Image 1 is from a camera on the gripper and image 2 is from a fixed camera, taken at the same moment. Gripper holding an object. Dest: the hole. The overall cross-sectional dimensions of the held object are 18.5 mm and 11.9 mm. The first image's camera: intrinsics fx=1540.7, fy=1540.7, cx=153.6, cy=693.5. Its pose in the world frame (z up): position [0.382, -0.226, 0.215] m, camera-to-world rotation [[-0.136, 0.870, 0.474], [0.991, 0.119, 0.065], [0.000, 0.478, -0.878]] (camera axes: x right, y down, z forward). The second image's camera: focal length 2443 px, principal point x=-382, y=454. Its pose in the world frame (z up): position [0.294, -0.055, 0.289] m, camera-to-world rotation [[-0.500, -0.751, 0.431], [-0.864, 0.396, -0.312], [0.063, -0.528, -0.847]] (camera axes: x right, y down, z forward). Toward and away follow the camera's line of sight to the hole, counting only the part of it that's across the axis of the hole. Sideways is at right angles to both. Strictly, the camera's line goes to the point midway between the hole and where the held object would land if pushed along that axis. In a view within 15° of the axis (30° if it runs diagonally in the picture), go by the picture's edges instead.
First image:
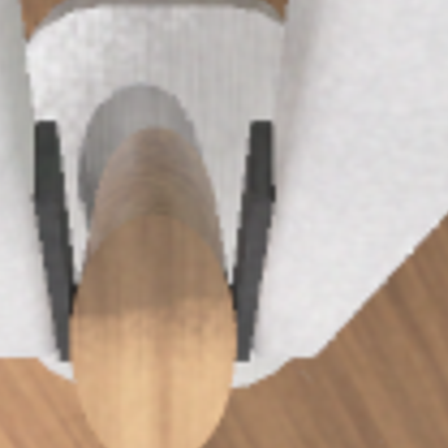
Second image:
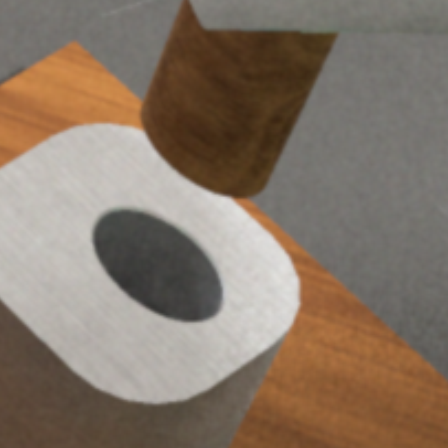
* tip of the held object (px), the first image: x=155, y=230
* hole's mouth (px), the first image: x=140, y=181
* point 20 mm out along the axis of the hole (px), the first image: x=139, y=220
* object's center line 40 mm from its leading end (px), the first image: x=153, y=345
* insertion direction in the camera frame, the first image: [0.00, -0.48, 0.88]
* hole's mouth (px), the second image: x=158, y=263
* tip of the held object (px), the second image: x=204, y=143
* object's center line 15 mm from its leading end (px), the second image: x=240, y=60
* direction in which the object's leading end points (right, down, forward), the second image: [-0.07, 0.53, 0.85]
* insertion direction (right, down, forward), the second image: [-0.06, 0.53, 0.85]
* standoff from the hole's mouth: 25.7 mm
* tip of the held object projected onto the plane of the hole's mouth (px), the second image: x=150, y=270
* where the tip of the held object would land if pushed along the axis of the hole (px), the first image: x=155, y=179
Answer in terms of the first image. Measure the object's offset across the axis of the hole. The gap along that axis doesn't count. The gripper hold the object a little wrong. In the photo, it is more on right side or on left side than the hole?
Right side
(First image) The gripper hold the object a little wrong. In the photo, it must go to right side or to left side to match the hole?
Left side
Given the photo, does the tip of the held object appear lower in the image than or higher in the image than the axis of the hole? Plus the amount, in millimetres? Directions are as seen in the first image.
higher, 0.2 mm
